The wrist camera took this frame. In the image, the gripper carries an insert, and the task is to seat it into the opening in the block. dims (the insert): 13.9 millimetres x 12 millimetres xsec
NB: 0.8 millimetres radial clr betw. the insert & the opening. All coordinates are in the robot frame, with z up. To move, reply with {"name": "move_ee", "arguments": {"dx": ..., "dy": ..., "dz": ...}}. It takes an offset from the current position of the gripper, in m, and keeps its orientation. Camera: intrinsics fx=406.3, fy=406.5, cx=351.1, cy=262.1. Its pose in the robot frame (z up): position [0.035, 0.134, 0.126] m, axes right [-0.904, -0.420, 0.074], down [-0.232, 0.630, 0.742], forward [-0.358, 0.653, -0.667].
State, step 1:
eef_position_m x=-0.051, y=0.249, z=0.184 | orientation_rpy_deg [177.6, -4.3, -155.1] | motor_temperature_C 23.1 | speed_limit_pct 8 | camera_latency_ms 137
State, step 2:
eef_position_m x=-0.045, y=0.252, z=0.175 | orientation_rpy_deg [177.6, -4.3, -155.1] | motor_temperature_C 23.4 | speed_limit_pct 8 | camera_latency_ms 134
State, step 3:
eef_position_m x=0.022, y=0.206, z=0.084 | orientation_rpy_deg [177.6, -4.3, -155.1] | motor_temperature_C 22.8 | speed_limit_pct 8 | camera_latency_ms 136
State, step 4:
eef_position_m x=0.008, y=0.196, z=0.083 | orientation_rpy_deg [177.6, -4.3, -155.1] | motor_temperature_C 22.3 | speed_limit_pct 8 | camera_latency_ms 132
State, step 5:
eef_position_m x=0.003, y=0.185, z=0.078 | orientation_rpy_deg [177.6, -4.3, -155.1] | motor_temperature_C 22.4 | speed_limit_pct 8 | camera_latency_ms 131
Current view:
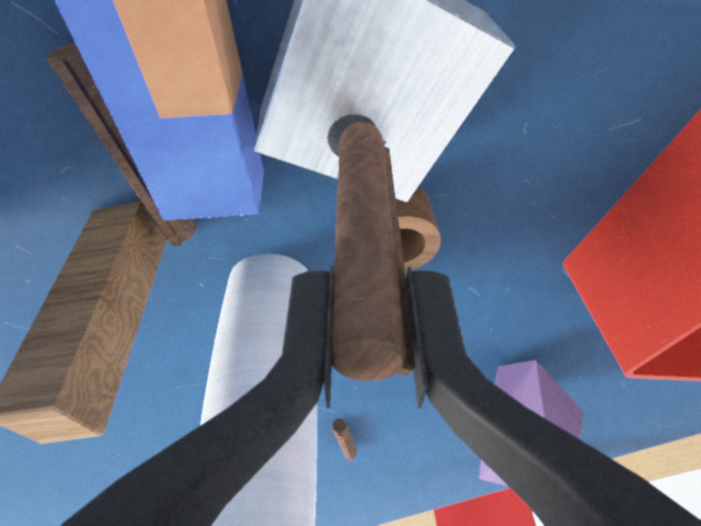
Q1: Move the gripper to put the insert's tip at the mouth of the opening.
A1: {"name": "move_ee", "arguments": {"dx": 0.002, "dy": 0.001, "dz": -0.001}}
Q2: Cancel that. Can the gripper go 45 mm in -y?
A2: {"name": "move_ee", "arguments": {"dx": 0.000, "dy": -0.045, "dz": 0.000}}
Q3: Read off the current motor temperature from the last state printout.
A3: 22.4 C
